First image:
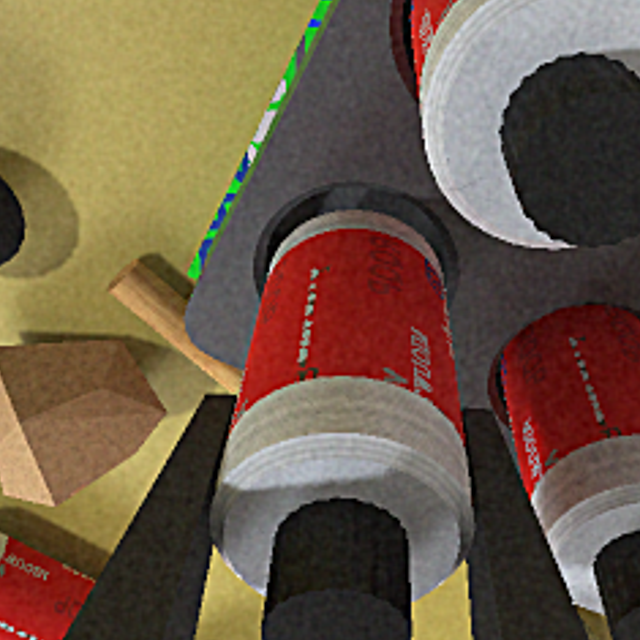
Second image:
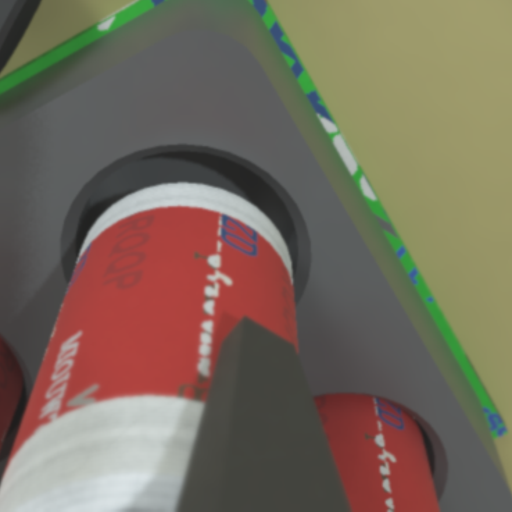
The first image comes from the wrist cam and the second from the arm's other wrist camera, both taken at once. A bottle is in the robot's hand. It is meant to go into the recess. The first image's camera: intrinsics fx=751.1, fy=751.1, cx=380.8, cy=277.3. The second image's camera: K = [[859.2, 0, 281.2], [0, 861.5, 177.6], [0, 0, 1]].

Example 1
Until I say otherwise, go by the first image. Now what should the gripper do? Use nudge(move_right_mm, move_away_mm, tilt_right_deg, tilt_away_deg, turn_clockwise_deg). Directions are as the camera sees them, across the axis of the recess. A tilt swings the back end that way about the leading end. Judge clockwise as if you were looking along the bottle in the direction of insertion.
nudge(0.0, 0.4, 0, 1, 0)
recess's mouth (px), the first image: (356, 275)
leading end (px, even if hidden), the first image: (356, 282)
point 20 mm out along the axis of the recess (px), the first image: (352, 338)
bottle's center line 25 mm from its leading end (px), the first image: (351, 365)
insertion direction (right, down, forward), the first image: [0.00, -0.53, 0.85]
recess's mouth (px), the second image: (186, 258)
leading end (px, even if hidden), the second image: (187, 270)
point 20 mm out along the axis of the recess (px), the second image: (175, 335)
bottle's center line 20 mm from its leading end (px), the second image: (176, 351)
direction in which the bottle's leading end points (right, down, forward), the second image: [-0.03, -0.45, 0.89]
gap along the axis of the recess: 3.1 mm
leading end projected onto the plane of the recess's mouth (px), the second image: (188, 260)
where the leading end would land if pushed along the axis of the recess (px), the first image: (356, 273)
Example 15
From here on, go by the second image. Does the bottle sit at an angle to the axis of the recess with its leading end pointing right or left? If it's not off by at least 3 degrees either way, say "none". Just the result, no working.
none
